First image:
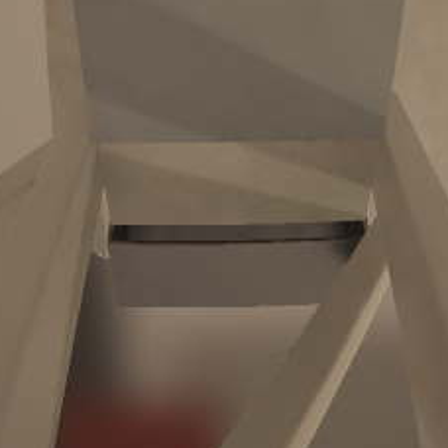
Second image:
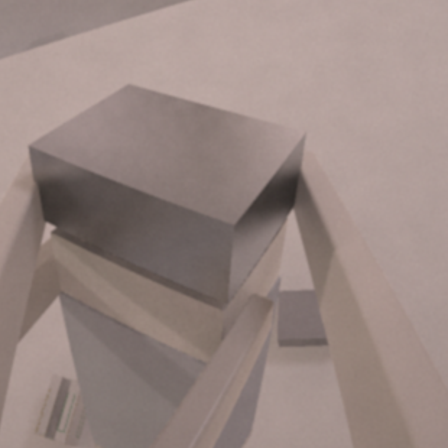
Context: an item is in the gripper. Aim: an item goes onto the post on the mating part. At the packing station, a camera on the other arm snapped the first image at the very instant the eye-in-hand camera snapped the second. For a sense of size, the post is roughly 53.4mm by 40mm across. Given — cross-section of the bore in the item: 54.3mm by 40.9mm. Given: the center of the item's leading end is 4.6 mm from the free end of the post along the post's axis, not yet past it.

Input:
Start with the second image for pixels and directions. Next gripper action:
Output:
It's lined up and straight, so slide it straight on.

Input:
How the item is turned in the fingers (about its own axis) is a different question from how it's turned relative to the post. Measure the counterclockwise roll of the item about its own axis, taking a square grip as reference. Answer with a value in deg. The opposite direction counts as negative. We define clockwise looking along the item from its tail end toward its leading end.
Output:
-32
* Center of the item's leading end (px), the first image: x=236, y=174
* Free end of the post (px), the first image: x=236, y=159
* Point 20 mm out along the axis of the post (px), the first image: x=236, y=217
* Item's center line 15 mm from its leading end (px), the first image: x=236, y=216
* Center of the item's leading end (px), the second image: x=170, y=214
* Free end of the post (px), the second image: x=170, y=227
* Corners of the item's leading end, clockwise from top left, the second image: x=40, y=219, x=131, y=150, x=296, y=204, x=227, y=304
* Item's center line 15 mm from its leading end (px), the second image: x=170, y=169
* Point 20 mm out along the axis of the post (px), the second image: x=170, y=168
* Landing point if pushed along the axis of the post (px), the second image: x=170, y=227
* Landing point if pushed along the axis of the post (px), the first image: x=236, y=159
